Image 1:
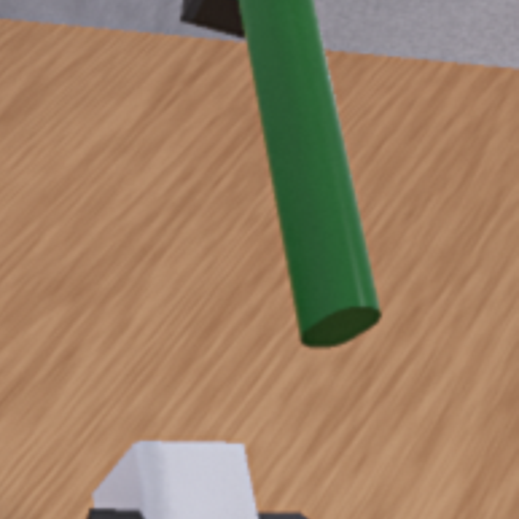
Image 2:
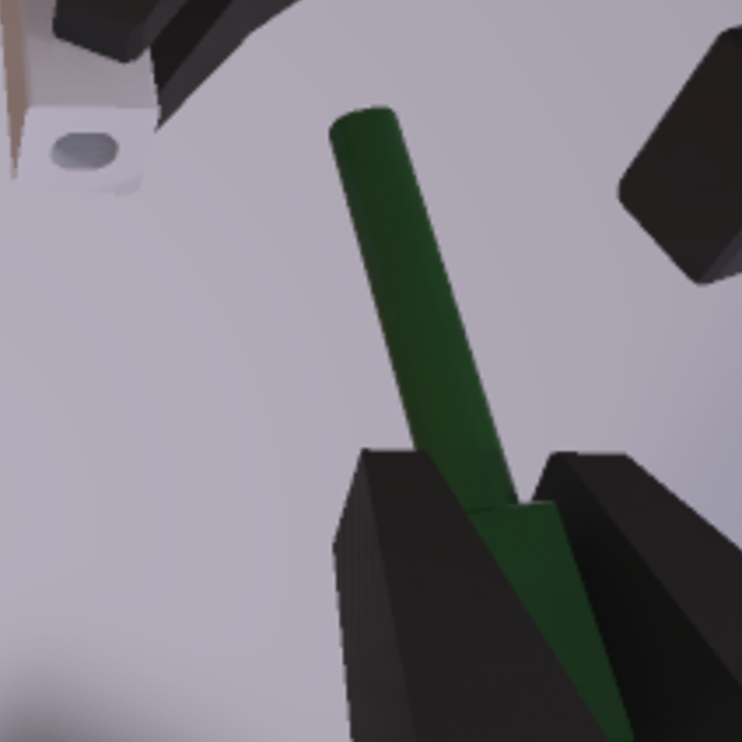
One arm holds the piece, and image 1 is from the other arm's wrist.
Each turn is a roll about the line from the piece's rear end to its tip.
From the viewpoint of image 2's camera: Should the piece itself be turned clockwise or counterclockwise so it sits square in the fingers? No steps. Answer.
Clockwise

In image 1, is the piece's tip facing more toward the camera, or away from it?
Toward

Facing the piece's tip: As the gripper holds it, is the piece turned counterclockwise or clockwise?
Clockwise

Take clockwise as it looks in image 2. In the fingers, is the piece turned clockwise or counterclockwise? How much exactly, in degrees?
17° counterclockwise
